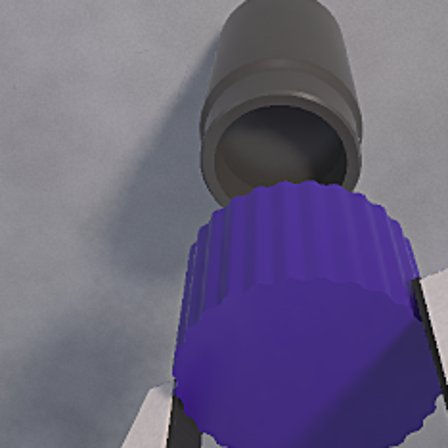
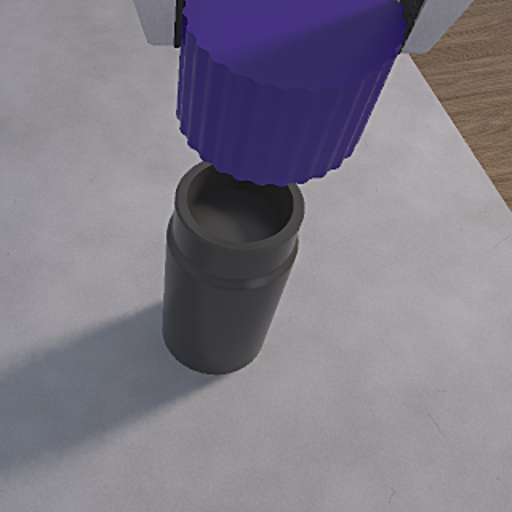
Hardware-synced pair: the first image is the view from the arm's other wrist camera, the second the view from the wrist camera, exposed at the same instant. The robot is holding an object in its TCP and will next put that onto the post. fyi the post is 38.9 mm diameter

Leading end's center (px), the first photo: (299, 274)
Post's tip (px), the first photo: (280, 164)
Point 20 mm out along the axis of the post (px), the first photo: (279, 213)
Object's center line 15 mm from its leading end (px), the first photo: (304, 334)
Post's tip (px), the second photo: (240, 199)
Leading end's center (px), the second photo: (268, 113)
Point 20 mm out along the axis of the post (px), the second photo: (251, 145)
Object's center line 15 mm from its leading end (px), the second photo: (282, 55)
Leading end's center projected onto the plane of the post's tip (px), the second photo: (245, 214)
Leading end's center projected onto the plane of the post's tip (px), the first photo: (296, 179)
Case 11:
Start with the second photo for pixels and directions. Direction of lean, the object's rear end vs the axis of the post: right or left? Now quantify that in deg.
0.7 degrees right
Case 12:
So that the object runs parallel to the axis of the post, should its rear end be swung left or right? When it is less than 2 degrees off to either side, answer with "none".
none
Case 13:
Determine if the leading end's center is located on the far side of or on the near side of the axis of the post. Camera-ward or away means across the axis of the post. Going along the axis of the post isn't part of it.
Near side
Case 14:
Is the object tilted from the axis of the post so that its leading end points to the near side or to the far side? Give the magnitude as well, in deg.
2.9 degrees to the far side
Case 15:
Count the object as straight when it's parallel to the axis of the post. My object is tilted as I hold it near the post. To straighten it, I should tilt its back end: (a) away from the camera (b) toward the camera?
a
